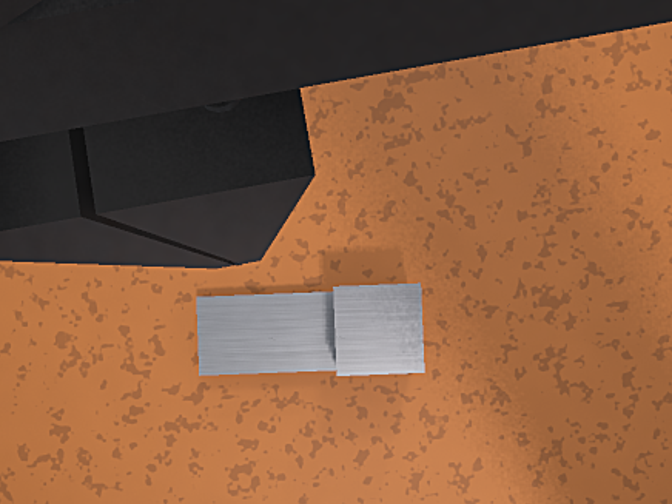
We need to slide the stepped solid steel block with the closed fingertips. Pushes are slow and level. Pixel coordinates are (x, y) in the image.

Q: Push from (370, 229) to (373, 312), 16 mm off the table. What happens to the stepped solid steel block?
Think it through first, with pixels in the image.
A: In the image, it goes mostly down.
The center of mass is at (341, 330).
The push's line passes right of the center of mass.
Pushing down, right of the center of mass, turns it clockwise.
Answer: It slides, and turns clockwise by about 15° (seen from above).
